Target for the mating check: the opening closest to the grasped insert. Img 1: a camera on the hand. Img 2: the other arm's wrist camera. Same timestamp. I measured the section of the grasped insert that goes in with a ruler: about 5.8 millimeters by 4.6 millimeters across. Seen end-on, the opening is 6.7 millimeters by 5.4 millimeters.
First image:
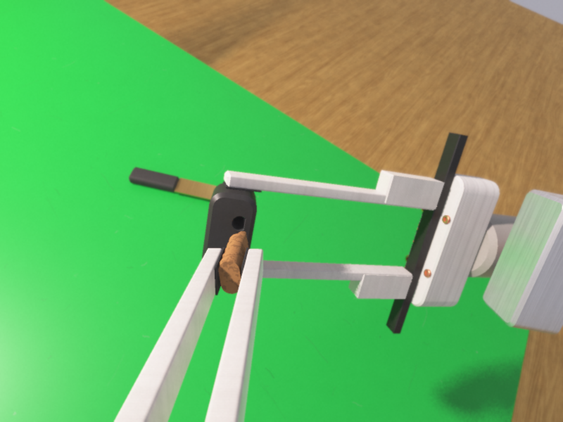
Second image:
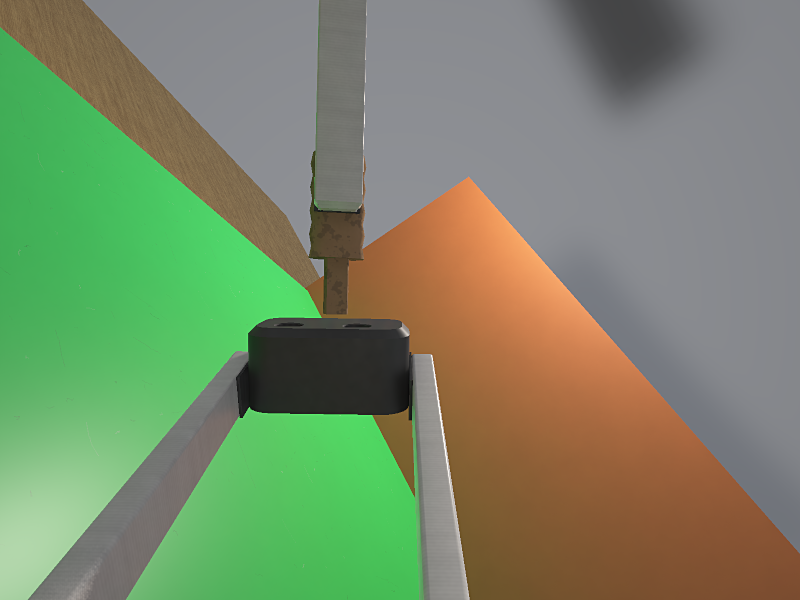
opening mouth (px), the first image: x=239, y=223
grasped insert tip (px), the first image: x=243, y=237
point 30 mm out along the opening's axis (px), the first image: x=238, y=252
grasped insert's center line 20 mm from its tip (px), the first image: x=237, y=255
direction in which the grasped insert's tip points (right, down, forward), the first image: [0.01, -0.28, 0.96]
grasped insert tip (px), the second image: x=335, y=314
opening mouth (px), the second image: x=357, y=325
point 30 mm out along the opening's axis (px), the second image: x=357, y=200
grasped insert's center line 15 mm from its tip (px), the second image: x=336, y=251
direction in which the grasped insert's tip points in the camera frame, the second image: [-0.02, 1.00, -0.01]
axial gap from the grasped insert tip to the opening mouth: 3.1 mm
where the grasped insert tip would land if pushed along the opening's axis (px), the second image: x=335, y=327
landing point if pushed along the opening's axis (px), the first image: x=243, y=234
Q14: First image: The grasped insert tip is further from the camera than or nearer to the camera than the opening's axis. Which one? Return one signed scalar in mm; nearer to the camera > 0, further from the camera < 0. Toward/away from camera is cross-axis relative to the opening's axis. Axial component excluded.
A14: -5.2
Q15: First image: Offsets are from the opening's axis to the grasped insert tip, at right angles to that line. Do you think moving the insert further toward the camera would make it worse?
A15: No
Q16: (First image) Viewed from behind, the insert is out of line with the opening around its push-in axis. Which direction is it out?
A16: Counterclockwise
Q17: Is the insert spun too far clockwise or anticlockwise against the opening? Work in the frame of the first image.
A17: anticlockwise
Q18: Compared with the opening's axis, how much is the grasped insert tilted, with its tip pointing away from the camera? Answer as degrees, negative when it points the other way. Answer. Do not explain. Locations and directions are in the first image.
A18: +1
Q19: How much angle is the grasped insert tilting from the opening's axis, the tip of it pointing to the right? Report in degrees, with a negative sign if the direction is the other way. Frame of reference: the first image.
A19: +6
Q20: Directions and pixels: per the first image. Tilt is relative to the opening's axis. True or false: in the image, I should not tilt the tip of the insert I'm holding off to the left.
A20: False
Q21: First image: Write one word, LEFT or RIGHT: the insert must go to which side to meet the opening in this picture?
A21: LEFT
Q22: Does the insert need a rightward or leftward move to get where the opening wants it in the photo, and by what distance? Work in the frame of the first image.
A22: Leftward, 1.6 mm
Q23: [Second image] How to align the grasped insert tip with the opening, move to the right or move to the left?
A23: right
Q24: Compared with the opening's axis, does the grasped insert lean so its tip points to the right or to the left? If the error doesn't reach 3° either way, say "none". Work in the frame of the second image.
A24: none
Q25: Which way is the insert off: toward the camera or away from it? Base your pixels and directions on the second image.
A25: Toward the camera, 1.7 mm.
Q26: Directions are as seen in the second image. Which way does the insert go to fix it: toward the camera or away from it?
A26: Away from the camera, 1.7 mm.
